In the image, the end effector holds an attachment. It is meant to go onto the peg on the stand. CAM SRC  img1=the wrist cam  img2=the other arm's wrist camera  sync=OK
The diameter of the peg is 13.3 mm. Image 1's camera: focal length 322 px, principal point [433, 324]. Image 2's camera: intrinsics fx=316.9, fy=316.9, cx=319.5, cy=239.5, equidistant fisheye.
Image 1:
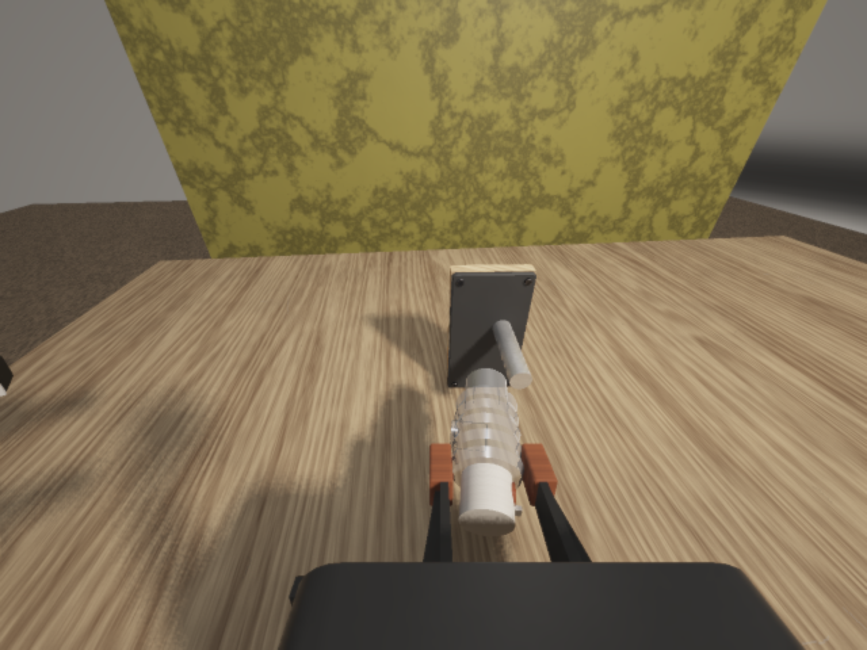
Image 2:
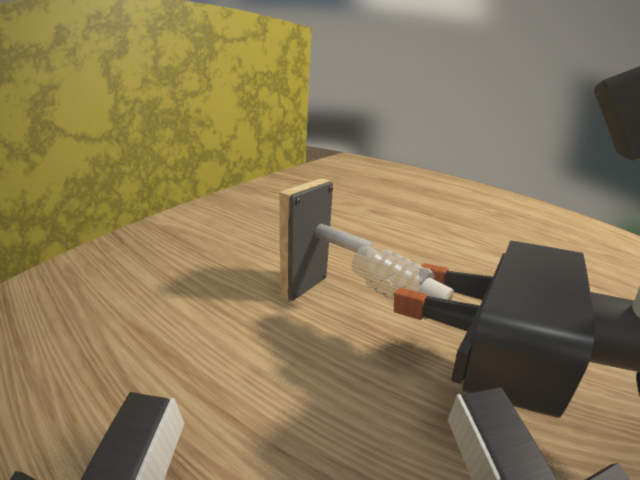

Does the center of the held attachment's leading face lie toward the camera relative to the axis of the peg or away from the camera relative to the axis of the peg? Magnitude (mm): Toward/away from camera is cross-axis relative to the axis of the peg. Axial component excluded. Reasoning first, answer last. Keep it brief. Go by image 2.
Image 2: leading end at [361, 259], peg at [371, 250]
Image 1: leading end at [486, 382], peg at [520, 381]
Let g be the gap along the axis, d the offset away from image 2's camera, and s the offset downward in image 2
s ≈ 9.7 mm
In image 2 it looks -4.9 mm out along the axis: 0.93 g + 0.38 d - 0.01 s = -4.9
In image 1 it looks -18.9 mm across the axis (right is positive): 0.58 d - 0.81 s = -18.9
Solving: g = 2.6 mm, d = -19.0 mm
Answer: Toward, 19.0 mm

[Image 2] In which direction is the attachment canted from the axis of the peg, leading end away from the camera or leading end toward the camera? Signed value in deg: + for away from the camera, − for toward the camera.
+8

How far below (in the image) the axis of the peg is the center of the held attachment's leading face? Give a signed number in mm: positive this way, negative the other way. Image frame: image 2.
+9.7

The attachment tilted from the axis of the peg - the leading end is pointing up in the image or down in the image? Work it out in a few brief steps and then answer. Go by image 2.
Leading end at [361, 259]
50 mm back along its center line: [414, 287]
If it were straight, that would be at [419, 282]
The difference has a component of 6.3 px down in the image
At about 1.41 px/mm, that's 6.3 / 1.41 = 4.5 mm
Its back end leans asin(4.5 / 50) = 5° that way, so its leading end points up in the image
Answer: Up

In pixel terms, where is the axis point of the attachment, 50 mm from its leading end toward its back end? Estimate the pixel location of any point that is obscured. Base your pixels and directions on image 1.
[486, 462]

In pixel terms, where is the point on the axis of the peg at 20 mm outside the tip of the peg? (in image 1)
[530, 407]

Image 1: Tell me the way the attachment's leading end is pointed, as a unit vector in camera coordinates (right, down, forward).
[0.13, -0.57, 0.81]

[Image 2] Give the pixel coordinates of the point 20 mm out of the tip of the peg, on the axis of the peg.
[392, 258]

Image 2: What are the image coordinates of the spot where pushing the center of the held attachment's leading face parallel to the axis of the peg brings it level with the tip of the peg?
[358, 258]

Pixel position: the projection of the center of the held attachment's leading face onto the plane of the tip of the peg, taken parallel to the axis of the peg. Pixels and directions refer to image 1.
[485, 379]
